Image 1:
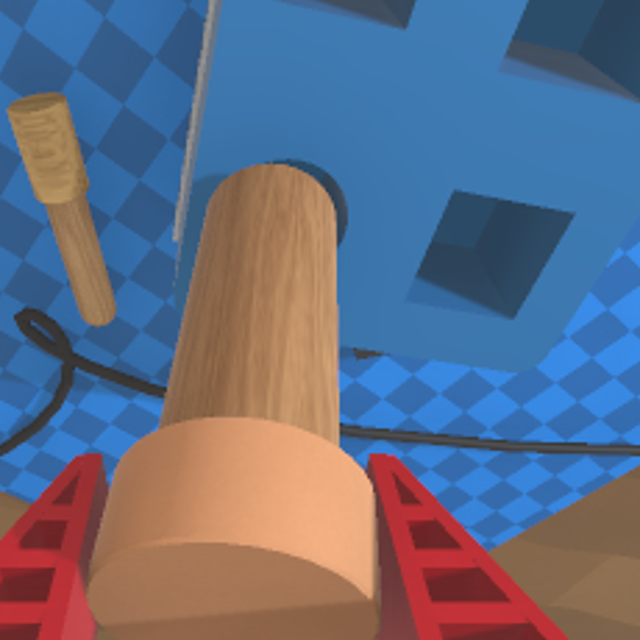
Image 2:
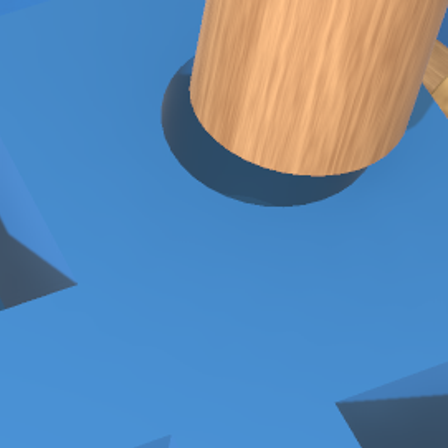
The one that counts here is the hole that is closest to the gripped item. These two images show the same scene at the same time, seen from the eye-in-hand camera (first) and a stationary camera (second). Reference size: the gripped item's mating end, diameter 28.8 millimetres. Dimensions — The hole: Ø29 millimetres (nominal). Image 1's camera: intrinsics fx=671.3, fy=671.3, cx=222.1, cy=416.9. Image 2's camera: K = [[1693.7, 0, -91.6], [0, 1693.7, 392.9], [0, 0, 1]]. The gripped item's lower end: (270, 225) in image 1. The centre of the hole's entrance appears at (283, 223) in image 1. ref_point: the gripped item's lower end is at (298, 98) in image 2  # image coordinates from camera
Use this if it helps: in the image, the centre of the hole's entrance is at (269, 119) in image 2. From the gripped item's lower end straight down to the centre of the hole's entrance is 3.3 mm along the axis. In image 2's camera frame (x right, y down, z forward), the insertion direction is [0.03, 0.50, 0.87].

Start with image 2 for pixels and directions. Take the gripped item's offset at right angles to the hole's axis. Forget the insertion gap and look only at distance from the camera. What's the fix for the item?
Move it toward the camera.

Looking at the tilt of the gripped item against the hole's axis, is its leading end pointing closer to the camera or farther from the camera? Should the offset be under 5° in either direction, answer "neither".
Closer

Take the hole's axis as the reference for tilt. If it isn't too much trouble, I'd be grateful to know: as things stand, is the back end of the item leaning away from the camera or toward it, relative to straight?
Away
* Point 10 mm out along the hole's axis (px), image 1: (286, 244)
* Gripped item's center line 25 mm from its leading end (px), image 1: (262, 295)
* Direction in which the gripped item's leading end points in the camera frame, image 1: [0.10, -0.74, 0.66]
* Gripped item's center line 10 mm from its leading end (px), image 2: (314, 39)
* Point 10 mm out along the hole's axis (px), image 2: (282, 69)
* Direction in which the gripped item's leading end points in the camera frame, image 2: [-0.01, 0.61, 0.79]
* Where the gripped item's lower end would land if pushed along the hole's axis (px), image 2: (294, 114)
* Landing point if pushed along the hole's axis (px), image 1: (269, 218)

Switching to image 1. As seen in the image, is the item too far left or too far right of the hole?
Too far left
